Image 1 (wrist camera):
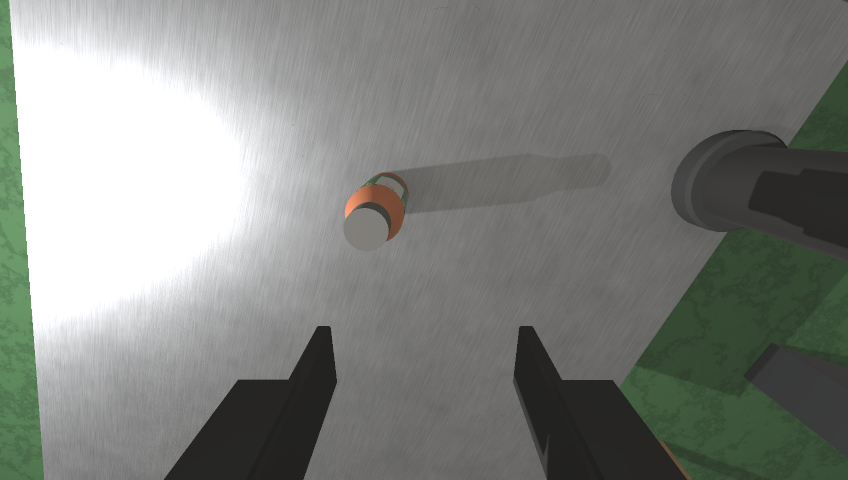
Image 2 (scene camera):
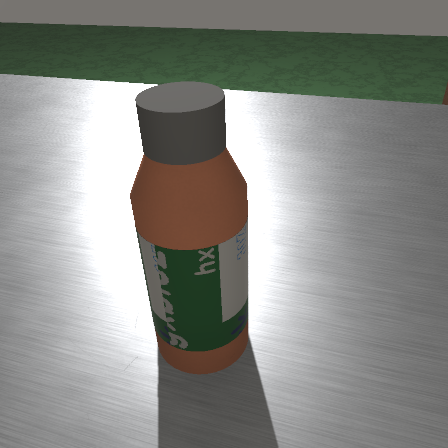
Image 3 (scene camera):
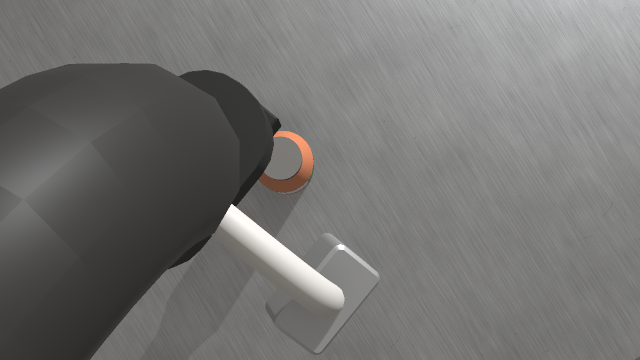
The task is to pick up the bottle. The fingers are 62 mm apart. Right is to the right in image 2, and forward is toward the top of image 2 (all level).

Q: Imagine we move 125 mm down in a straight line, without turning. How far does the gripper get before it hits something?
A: About 97 mm
